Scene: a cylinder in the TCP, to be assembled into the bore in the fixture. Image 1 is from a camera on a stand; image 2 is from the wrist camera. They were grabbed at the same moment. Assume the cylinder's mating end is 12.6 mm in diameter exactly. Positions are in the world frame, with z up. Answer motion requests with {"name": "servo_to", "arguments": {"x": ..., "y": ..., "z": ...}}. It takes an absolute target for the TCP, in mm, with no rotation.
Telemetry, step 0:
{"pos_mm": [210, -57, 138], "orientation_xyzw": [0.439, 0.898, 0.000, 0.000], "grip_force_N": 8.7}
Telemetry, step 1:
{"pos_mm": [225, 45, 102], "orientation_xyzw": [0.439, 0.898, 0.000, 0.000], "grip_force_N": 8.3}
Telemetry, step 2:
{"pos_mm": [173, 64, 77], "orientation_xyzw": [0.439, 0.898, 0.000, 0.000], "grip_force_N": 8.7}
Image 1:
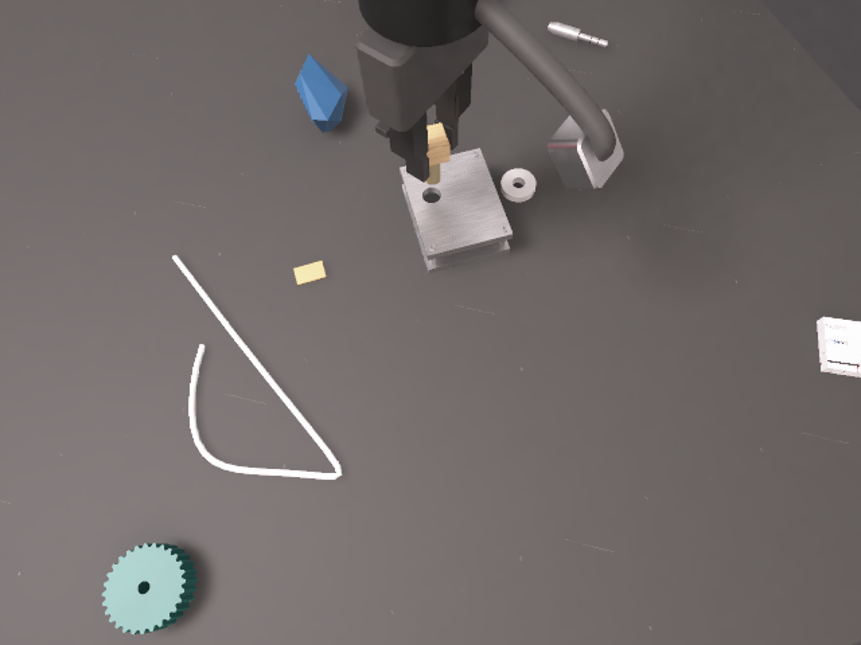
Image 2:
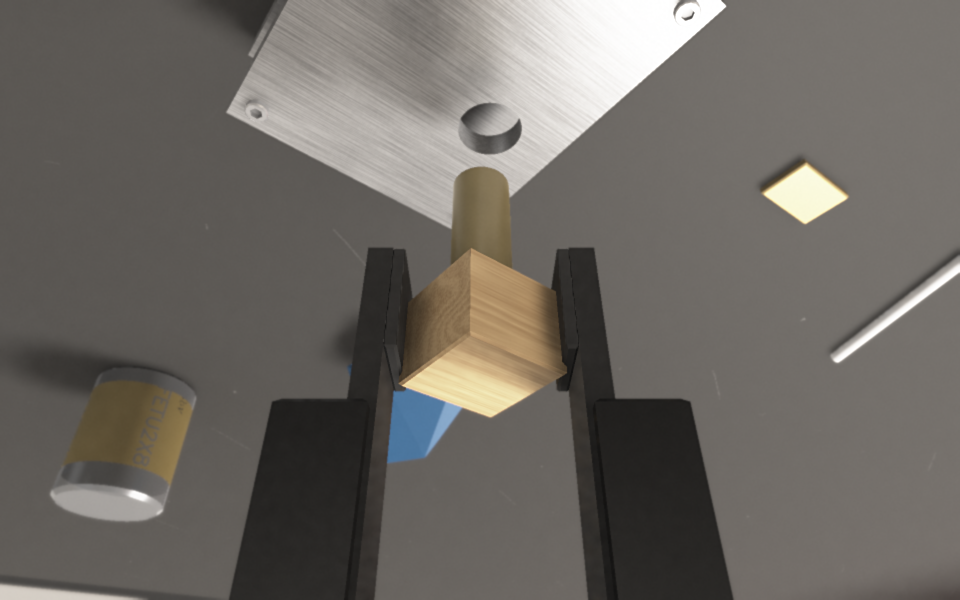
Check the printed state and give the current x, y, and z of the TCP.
[173, 64, 77]

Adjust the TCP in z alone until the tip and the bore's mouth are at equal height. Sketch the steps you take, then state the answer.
Now at [173, 64, 77]
Move by [0, 0, -21]
x: 173 + 0 = 173
y: 64 + 0 = 64
z: 77 - 21 = 56
=> {"name": "servo_to", "arguments": {"x": 173, "y": 64, "z": 56}}
